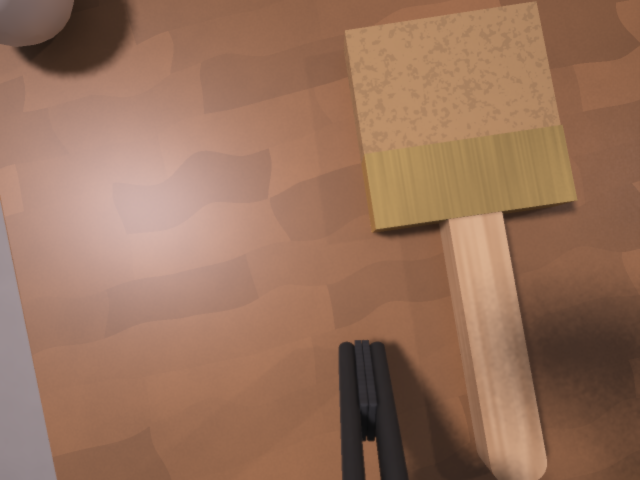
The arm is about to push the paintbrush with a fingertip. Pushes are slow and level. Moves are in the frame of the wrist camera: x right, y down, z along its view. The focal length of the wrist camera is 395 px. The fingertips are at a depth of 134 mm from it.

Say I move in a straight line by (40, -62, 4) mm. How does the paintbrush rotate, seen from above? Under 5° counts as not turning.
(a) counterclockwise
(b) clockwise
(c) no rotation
c

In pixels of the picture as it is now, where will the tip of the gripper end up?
(475, 174)

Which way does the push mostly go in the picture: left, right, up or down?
up

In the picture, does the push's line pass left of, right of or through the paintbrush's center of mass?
Through it
